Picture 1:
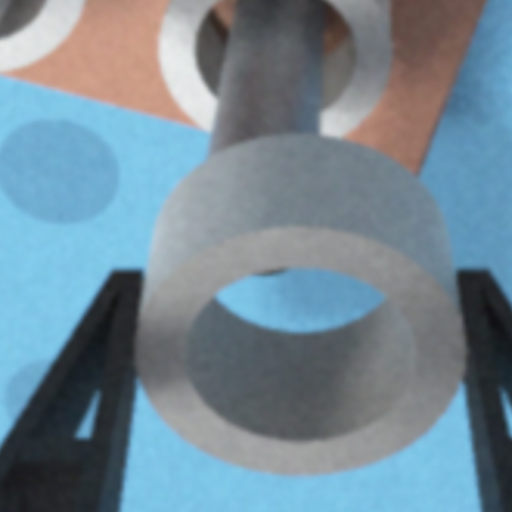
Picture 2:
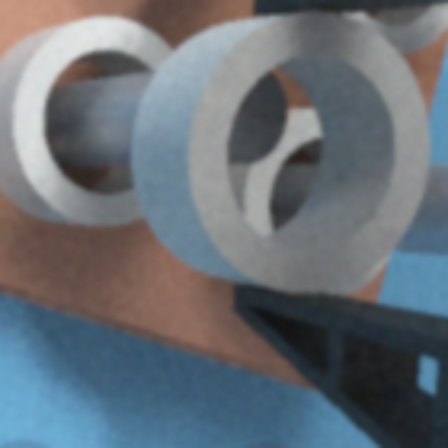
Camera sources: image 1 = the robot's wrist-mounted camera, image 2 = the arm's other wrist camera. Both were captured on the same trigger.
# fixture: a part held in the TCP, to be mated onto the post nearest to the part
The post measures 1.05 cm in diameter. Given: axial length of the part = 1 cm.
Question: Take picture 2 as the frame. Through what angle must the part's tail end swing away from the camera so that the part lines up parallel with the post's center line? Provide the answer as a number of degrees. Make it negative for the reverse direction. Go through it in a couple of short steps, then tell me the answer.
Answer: Leading end at (244, 151)
10 mm back along its center line: (312, 153)
If it were straight, that would be at (317, 149)
The difference has a component of 4.5 px nearer to the camera
At about 9.25 px/mm, that's 4.5 / 9.25 = 0.5 mm
Its tail end leans asin(0.5 / 10) = 3° that way, so its leading end points further from the camera
Answer: 3

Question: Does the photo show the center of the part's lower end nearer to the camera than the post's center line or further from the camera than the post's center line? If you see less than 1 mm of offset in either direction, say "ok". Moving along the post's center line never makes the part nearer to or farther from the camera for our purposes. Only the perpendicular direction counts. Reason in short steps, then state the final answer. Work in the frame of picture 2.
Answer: Picture 2: leading end at (244, 151), post at (244, 112)
Picture 1: leading end at (300, 252), post at (255, 226)
Let g be the gap along the axis, d the offset away from picture 2's camera, and s the offset downward in picture 2
s ≈ 3.9 mm
In picture 2 it looks -0.1 mm out along the axis: 0.61 g + 0.79 d - 0.02 s = -0.1
In picture 1 it looks 1.6 mm out along the axis: 0.67 g - 0.73 d - 0.14 s = 1.6
Solving: g = 1.7 mm, d = -1.4 mm
Answer: Nearer

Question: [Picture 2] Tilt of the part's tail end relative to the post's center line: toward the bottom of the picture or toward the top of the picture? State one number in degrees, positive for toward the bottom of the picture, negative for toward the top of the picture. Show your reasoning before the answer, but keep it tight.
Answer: Leading end at (244, 151)
10 mm back along its center line: (312, 153)
If it were straight, that would be at (317, 149)
The difference has a component of 3.9 px toward the bottom of the picture
At about 11.22 px/mm, that's 3.9 / 11.22 = 0.3 mm
Its tail end leans asin(0.3 / 10) = 2° that way, so its leading end points toward the top of the picture
Answer: 2
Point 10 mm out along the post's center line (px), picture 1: (244, 321)
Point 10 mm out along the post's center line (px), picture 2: (315, 106)
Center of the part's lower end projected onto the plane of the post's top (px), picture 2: (234, 151)
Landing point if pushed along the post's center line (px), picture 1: (301, 238)

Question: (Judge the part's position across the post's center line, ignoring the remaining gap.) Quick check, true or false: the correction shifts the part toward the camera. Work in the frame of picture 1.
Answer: True

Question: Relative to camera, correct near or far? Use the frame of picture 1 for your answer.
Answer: Near
